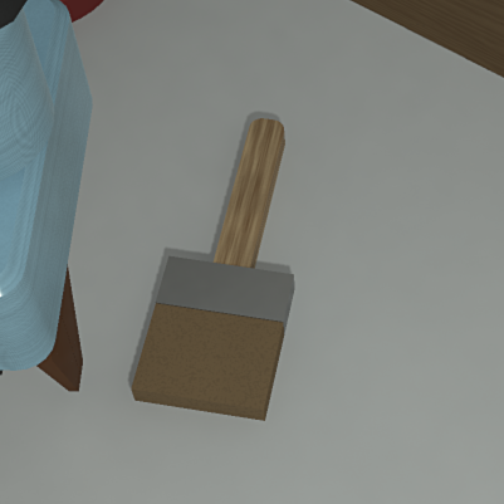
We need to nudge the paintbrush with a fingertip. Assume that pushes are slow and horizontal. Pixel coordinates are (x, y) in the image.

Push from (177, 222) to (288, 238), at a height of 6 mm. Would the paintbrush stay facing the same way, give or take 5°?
No
